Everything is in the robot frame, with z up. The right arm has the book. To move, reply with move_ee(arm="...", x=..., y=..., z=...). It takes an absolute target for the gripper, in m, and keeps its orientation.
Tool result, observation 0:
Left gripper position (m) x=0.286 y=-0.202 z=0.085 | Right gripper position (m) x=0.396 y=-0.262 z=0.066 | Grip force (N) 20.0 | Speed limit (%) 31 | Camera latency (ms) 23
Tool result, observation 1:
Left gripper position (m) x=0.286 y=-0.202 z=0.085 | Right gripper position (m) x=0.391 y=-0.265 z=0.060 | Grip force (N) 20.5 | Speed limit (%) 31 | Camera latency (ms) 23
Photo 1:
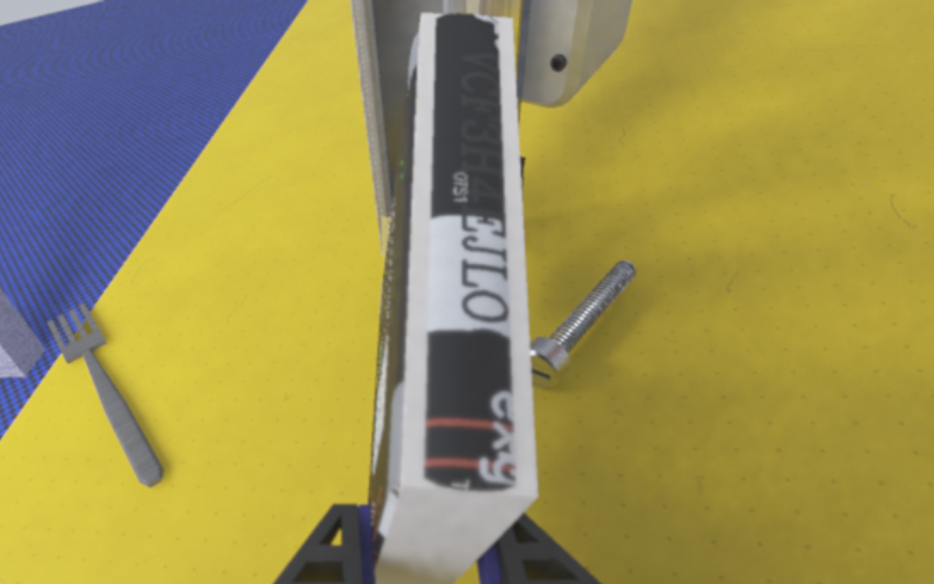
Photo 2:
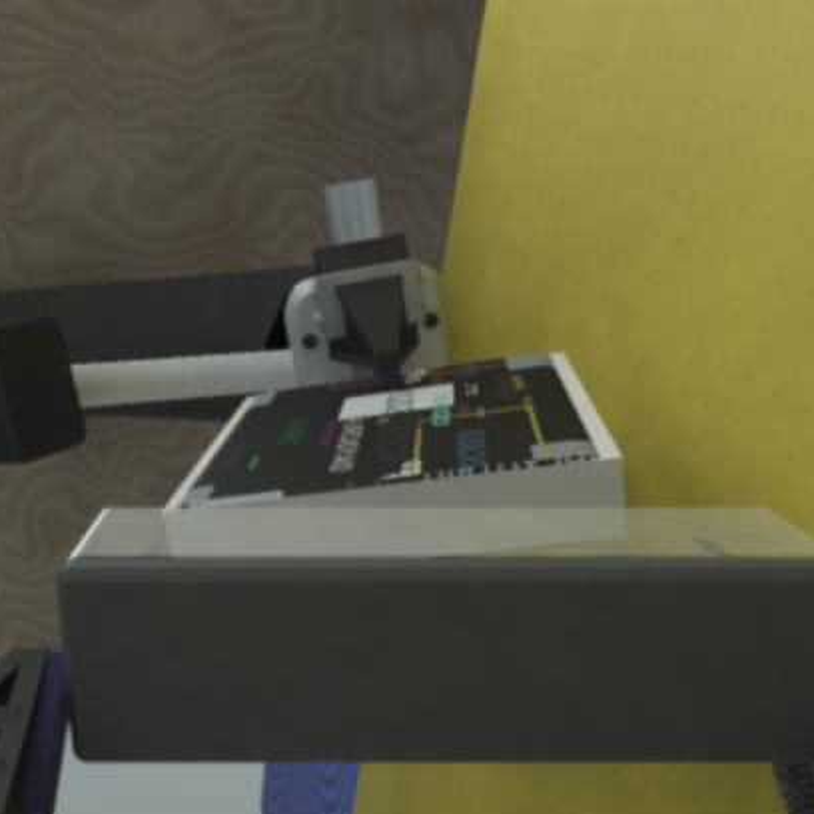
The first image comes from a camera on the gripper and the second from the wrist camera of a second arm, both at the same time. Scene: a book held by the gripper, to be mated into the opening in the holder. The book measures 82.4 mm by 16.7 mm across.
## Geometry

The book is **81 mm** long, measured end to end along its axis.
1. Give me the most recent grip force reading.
20.5 N

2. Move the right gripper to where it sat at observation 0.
move_ee(arm="right", x=0.396, y=-0.262, z=0.066)
